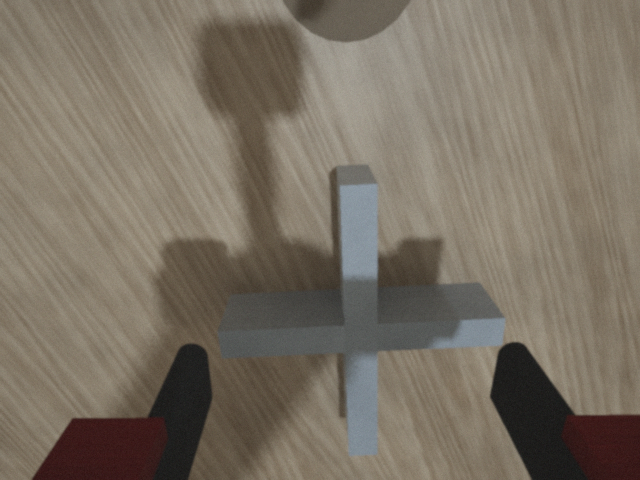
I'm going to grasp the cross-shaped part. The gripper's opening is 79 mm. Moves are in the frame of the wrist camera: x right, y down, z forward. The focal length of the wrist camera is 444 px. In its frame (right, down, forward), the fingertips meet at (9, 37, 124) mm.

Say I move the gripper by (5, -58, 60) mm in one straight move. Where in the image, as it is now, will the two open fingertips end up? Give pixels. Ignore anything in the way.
(258, 191) and (447, 191)

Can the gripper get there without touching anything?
Yes

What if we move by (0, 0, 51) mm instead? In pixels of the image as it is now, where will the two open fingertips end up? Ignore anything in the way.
(242, 334) and (442, 333)

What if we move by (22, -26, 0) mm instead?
(288, 281) and (570, 280)

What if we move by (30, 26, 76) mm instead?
(319, 381) and (494, 380)
